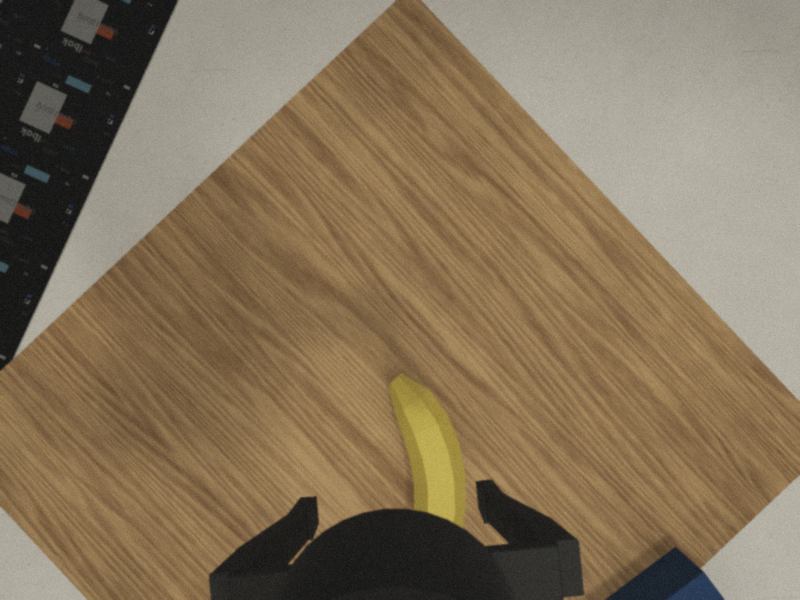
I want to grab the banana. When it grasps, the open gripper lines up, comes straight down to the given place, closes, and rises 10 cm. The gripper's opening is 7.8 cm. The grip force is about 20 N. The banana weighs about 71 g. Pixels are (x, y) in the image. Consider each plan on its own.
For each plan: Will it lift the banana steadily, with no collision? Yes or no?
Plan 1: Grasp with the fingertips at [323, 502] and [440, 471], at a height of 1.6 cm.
No
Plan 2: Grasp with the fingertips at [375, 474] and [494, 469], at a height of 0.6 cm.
Yes
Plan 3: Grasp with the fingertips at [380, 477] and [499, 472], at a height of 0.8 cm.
Yes
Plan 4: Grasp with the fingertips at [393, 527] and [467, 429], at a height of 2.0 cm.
No
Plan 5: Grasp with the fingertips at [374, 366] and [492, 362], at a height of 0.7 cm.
No
